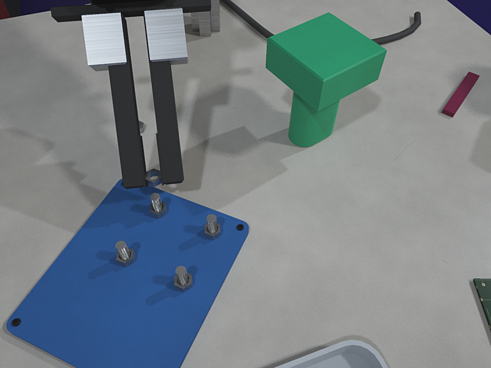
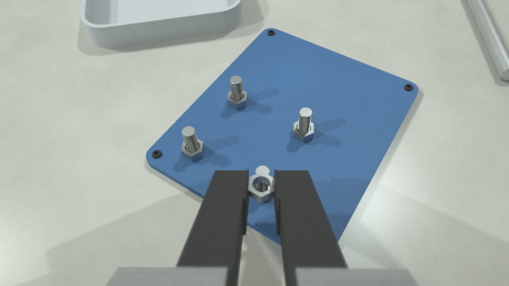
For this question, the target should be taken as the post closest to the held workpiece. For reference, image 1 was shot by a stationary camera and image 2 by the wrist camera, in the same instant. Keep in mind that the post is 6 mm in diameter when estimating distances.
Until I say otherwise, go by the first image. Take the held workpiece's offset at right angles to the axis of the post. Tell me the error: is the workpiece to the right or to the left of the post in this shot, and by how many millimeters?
To the right, 2.3 millimeters

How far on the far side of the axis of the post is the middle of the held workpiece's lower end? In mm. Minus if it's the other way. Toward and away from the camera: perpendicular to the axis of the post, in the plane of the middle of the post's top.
10.2
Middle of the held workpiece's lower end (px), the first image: (154, 180)
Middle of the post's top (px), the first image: (154, 196)
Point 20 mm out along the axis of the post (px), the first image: (149, 175)
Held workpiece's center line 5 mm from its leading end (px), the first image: (153, 175)
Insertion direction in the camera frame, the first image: [-0.01, 0.61, 0.79]
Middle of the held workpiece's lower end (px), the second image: (261, 190)
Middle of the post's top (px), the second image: (262, 171)
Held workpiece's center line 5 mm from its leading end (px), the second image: (261, 184)
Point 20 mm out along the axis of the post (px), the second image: (262, 142)
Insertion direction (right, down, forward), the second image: [0.02, 0.58, 0.81]
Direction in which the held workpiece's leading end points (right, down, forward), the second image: [0.02, 0.58, 0.81]
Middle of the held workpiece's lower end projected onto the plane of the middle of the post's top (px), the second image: (261, 193)
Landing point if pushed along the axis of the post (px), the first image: (155, 183)

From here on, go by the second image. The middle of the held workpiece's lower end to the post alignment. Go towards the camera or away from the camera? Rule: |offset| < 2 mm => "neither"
Away

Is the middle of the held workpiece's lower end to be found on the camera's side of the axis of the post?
Yes
